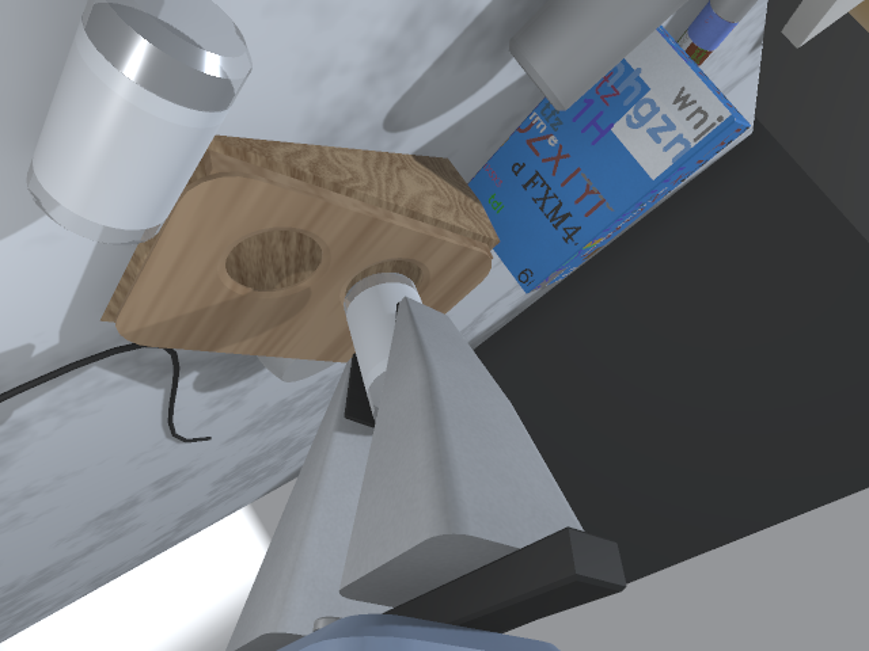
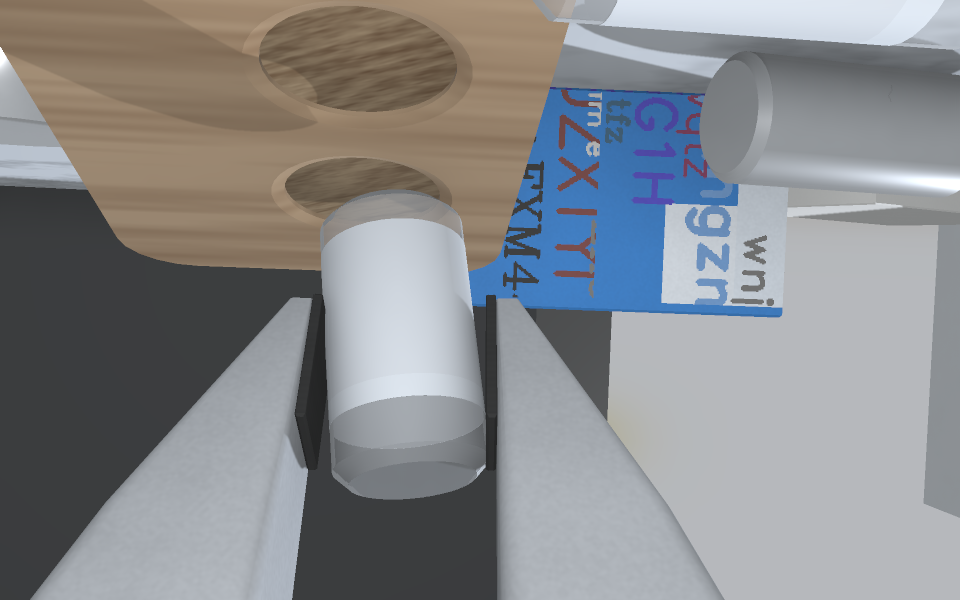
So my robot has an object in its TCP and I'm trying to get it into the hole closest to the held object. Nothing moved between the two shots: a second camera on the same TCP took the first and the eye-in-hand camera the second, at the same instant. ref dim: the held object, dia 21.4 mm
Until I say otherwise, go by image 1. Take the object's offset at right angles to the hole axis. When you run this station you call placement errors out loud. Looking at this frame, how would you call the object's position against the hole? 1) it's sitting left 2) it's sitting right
1

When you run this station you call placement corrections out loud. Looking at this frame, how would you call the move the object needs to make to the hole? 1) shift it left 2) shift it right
2

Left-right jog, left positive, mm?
-2.5 mm

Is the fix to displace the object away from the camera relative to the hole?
Yes

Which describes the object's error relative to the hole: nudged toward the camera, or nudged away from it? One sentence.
It's nudged toward the camera.

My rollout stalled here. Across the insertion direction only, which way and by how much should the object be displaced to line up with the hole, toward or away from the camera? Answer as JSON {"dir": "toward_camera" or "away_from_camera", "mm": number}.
{"dir": "away_from_camera", "mm": 9.4}

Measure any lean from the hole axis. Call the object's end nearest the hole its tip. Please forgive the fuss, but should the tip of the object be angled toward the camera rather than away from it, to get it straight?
Yes

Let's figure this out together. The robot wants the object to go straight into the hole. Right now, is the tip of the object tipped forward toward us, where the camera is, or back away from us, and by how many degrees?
Back away from us, 9 degrees.

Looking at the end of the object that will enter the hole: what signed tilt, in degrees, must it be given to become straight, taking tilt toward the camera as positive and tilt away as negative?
9°
